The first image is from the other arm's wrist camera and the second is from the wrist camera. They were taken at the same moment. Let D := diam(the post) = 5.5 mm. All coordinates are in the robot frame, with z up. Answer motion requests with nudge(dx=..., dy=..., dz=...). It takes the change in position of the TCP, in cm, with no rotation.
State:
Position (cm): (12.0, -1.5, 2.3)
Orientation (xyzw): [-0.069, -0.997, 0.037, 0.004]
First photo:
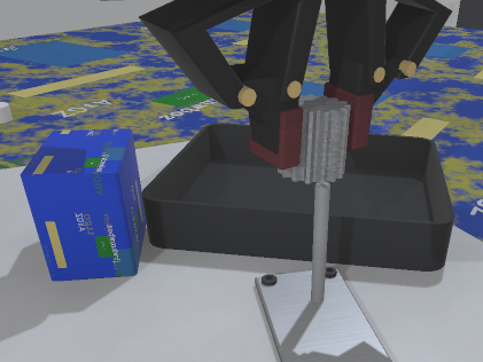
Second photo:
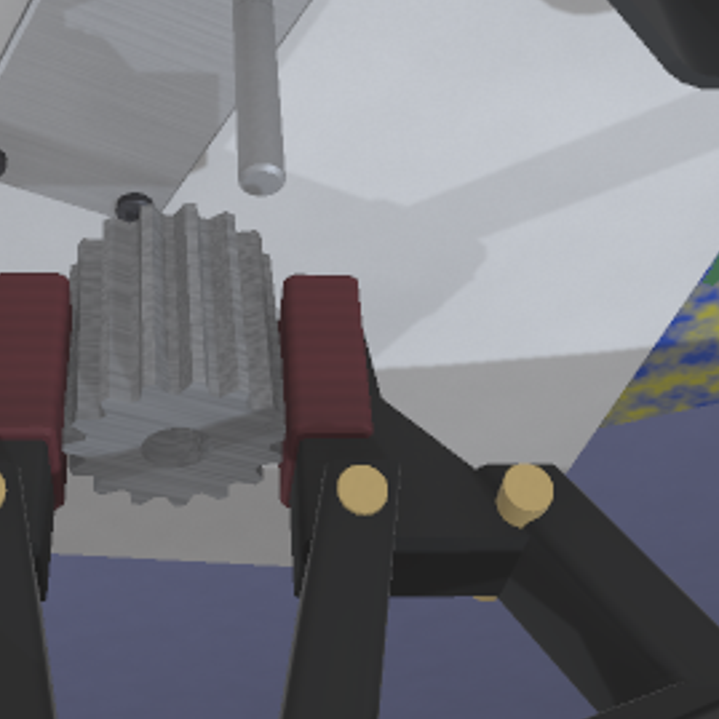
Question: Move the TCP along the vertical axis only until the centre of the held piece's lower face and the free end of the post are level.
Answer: nudge(dx=0.0, dy=0.0, dz=-0.9)

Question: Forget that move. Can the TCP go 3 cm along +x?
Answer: nudge(dx=3.0, dy=0.0, dz=0.0)
